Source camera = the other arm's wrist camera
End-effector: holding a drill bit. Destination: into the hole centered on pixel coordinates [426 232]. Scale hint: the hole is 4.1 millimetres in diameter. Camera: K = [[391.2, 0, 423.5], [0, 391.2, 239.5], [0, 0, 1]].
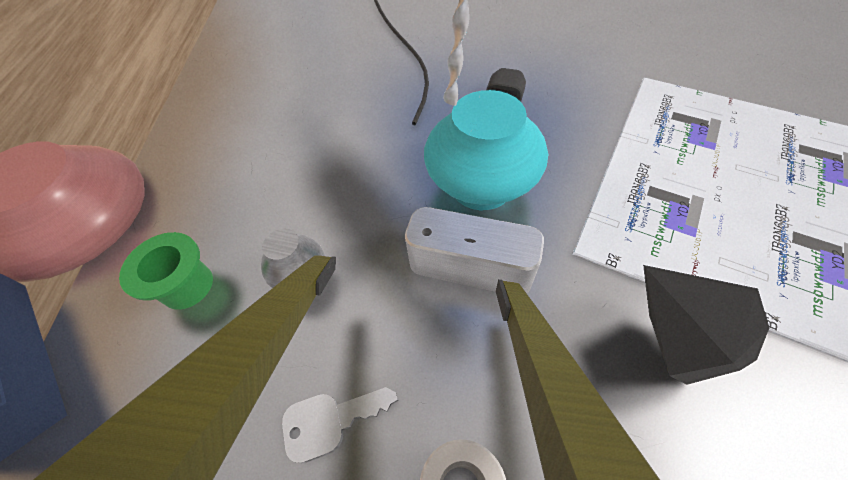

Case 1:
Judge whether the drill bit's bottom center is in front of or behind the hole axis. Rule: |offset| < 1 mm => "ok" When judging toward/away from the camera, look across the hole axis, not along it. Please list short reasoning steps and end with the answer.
Bottom at (450, 102), hole at (426, 232)
Gap along the axis ≈ 65.8 mm
Pushed straight in, it lands at (450, 239)
Its miss has a component of 9.0 px toward the viewer
Scale that way ≈ 2.05 px/mm
Offset = 9.0 / 2.05 = 4.4 mm
Final answer: in front
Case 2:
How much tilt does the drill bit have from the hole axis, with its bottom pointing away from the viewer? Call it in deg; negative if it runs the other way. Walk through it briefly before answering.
Bottom at (450, 102)
20 mm back along its center line: (460, 22)
If it were straight, that would be at (449, 25)
The difference has a component of 3.1 px away from the viewer
At about 2.46 px/mm, that's 3.1 / 2.46 = 1.3 mm
Its top leans asin(1.3 / 20) = 4° that way, so its bottom points toward the viewer
Final answer: -4
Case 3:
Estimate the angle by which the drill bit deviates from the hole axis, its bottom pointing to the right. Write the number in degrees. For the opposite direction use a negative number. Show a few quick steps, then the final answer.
Bottom at (450, 102)
20 mm back along its center line: (460, 22)
If it were straight, that would be at (449, 25)
The difference has a component of 10.9 px to the right
At about 4.58 px/mm, that's 10.9 / 4.58 = 2.4 mm
Its top leans asin(2.4 / 20) = 7° that way, so its bottom points to the left
Final answer: -7
